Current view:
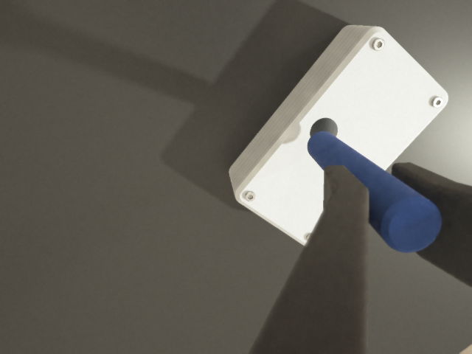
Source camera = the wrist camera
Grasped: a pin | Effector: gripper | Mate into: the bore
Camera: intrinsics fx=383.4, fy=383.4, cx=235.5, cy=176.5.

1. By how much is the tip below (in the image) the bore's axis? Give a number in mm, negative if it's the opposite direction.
+2.7
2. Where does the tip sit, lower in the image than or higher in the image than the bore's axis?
lower
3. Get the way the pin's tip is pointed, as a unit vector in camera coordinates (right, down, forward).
[0.00, -0.27, 0.96]
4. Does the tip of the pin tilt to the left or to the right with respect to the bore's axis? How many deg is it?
6° right
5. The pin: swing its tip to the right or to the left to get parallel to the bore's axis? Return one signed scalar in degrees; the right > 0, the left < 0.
-6
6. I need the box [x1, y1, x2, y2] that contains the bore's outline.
[309, 117, 337, 145]
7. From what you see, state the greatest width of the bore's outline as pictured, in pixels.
30
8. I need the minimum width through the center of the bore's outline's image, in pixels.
26
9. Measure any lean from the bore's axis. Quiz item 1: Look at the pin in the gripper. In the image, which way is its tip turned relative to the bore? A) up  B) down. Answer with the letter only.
B
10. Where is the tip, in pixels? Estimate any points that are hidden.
(321, 145)
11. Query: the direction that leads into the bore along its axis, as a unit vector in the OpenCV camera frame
[-0.11, -0.38, 0.92]
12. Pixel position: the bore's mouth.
(323, 131)
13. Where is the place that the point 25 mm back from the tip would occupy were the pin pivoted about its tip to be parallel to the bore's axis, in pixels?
(347, 170)
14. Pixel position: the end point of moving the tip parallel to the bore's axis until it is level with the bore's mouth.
(314, 138)
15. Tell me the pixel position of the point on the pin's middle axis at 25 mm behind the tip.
(339, 161)
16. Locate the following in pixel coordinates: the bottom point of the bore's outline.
(322, 145)
